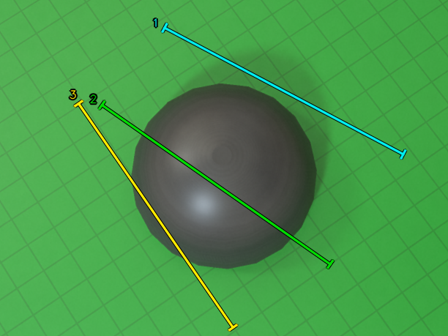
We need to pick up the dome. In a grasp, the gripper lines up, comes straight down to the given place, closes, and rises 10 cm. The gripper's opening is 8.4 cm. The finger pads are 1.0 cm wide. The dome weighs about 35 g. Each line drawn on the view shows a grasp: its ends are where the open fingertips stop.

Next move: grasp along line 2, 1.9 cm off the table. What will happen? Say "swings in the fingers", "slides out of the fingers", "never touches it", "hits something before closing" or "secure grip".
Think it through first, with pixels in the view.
Open fingertips: [101, 105] and [330, 264]
Way in: clear.
The fingers overlap it by 1.1 cm from their tips.
They meet a corner or a slope.
That's too steep for friction to hold.
Answer: slides out of the fingers
